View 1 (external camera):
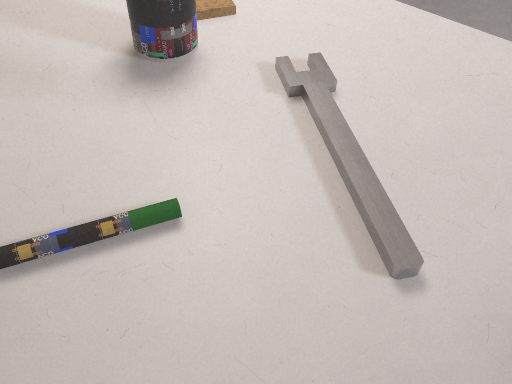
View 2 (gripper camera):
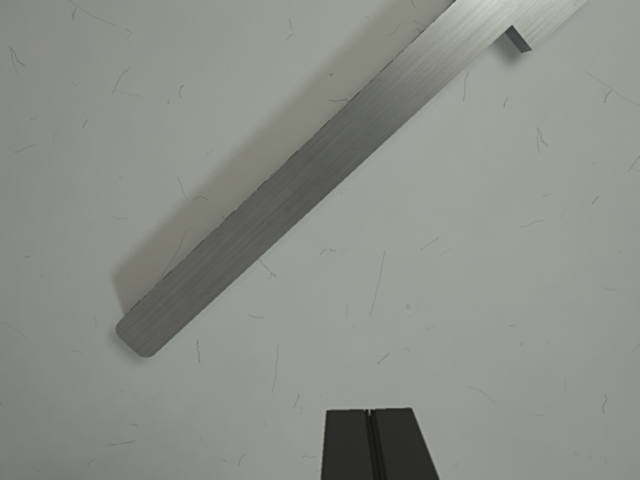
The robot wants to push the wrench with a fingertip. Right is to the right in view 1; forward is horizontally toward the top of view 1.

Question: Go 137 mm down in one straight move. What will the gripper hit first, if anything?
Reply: Nothing
